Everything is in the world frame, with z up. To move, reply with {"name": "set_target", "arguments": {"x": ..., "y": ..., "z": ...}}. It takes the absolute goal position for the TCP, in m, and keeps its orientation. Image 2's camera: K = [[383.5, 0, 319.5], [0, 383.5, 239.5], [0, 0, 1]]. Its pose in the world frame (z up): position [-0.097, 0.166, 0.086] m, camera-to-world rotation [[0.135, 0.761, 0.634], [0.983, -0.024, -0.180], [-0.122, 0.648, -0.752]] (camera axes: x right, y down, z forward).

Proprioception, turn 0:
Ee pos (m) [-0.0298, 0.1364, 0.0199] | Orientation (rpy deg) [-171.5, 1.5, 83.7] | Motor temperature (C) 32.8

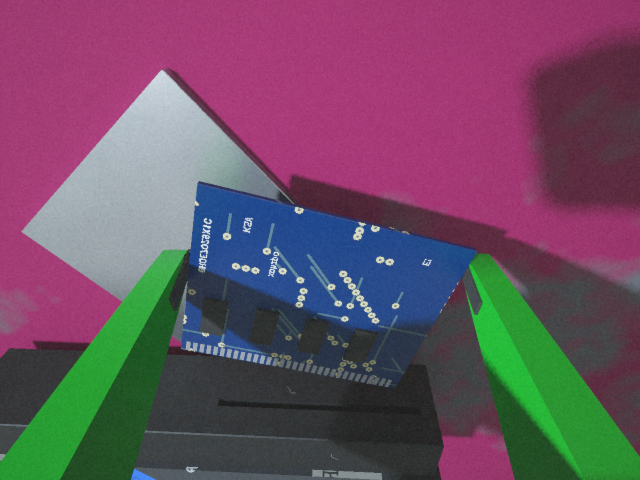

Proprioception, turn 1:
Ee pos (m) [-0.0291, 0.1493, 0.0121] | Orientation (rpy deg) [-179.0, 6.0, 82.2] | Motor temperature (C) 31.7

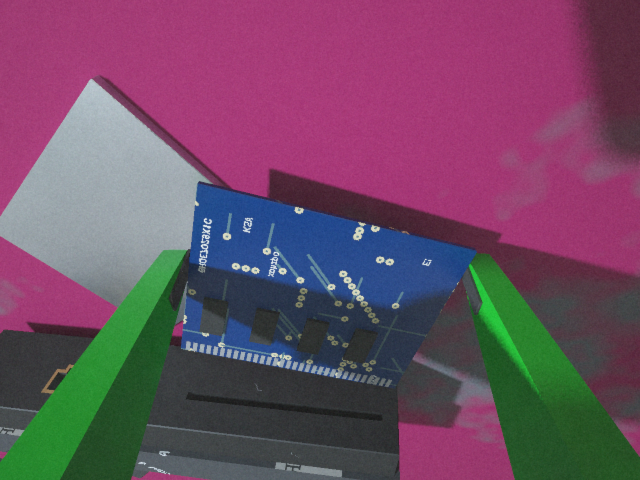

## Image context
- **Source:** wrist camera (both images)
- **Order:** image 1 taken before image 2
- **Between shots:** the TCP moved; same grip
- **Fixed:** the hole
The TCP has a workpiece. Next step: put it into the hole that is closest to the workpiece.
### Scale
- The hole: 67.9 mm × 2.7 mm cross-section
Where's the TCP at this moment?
[-0.0291, 0.1493, 0.0121]

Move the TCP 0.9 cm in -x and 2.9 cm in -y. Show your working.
Now at [-0.0291, 0.1493, 0.0121]
Move by [-0.0090, -0.0290, 0.0000]
x: -0.0291 - 0.0090 = -0.0381
y: 0.1493 - 0.0290 = 0.1203
z: 0.0121 + 0.0000 = 0.0121
Answer: {"name": "set_target", "arguments": {"x": -0.0381, "y": 0.1203, "z": 0.0121}}

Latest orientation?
[-179.0, 6.0, 82.2]

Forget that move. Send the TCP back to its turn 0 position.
{"name": "set_target", "arguments": {"x": -0.0298, "y": 0.1364, "z": 0.0199}}
